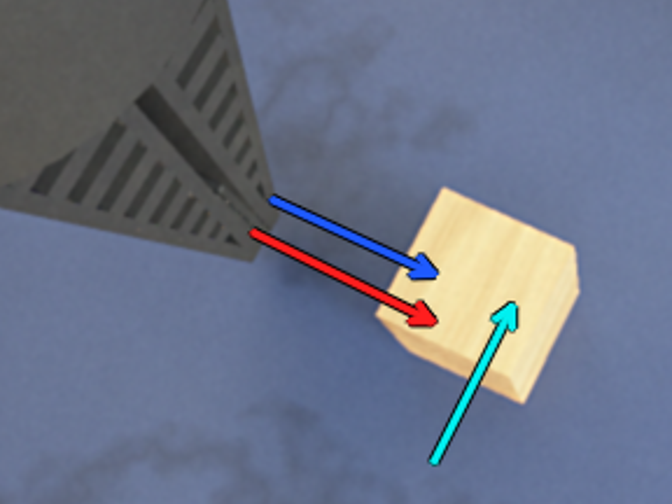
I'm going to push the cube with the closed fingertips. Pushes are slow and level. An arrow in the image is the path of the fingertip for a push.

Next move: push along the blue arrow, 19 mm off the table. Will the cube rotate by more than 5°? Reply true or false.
false
